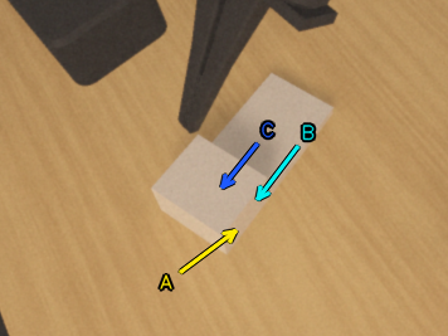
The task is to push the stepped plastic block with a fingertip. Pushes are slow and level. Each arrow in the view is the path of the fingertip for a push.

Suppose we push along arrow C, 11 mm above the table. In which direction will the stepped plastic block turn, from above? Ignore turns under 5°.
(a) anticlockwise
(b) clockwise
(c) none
c
